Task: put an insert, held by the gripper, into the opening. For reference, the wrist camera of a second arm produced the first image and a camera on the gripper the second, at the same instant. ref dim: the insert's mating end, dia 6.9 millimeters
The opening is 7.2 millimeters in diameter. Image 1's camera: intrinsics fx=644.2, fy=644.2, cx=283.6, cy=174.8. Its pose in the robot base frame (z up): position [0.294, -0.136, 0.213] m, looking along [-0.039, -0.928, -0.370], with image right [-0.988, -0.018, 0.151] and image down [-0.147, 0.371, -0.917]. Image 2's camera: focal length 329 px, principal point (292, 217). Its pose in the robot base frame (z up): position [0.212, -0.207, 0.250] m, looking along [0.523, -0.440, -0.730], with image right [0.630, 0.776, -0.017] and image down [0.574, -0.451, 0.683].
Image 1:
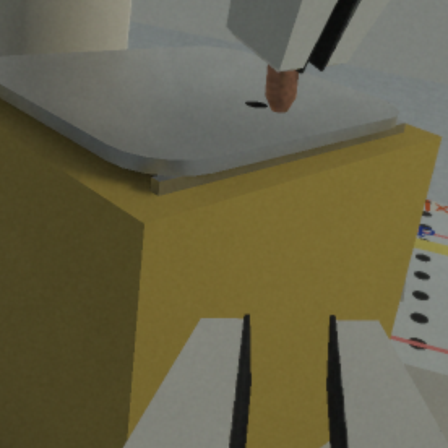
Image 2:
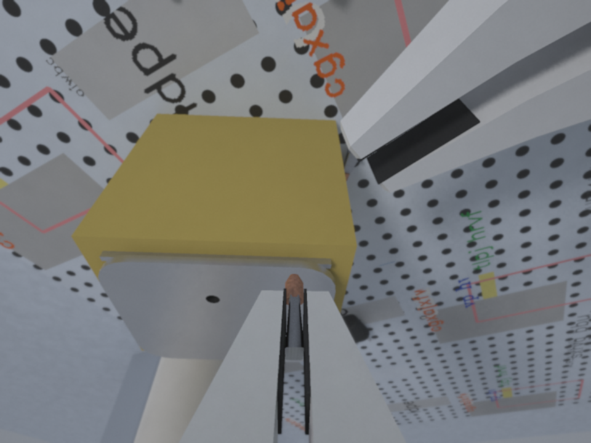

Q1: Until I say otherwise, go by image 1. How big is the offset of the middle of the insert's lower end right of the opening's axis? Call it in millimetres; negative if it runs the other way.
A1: 6.0

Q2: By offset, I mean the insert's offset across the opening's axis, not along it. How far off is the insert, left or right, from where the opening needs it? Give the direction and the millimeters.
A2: 6.0 mm right

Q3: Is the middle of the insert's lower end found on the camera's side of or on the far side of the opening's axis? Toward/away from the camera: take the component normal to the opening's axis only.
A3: camera's side

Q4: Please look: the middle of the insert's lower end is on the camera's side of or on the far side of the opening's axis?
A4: camera's side

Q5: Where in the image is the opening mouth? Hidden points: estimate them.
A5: (256, 104)

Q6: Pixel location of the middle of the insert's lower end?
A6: (279, 110)

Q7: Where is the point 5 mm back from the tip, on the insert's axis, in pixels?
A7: (281, 88)

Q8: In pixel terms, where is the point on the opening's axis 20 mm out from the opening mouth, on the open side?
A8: (265, 40)

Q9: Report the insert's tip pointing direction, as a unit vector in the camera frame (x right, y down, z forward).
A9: [-0.10, 0.93, 0.35]

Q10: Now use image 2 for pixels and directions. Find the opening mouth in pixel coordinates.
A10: (212, 299)

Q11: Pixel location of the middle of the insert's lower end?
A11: (294, 276)

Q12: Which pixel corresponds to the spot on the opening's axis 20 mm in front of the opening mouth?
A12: (204, 336)

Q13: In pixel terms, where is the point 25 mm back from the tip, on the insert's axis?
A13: (294, 340)

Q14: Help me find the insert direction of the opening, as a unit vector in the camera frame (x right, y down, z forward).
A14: [0.02, -0.68, 0.73]

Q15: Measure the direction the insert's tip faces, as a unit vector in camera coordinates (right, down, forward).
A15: [0.00, -0.73, 0.69]

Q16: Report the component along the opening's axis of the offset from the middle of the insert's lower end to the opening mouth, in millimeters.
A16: 16.0 mm

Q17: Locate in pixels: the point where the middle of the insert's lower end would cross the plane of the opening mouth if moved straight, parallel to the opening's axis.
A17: (294, 245)

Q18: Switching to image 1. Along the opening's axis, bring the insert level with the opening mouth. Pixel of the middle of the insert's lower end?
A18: (268, 177)
